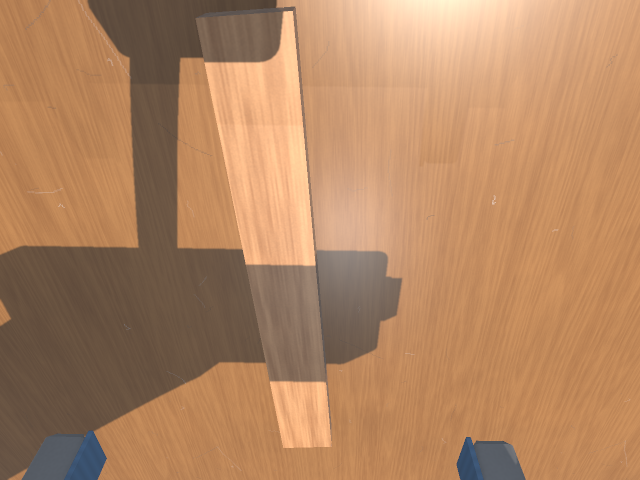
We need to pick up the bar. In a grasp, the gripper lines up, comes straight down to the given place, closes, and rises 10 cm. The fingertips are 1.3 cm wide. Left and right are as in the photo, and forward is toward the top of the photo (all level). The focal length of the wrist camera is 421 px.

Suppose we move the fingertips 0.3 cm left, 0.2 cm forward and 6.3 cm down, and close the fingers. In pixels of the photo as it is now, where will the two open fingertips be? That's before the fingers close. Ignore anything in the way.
[163, 283] and [409, 287]

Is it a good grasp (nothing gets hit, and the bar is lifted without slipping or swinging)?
No.

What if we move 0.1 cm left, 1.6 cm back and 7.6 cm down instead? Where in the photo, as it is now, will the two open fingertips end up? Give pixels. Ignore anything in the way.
[187, 297] and [406, 301]

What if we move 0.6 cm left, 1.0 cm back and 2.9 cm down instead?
[128, 377] and [412, 382]

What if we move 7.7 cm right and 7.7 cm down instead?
[368, 268] and [598, 271]
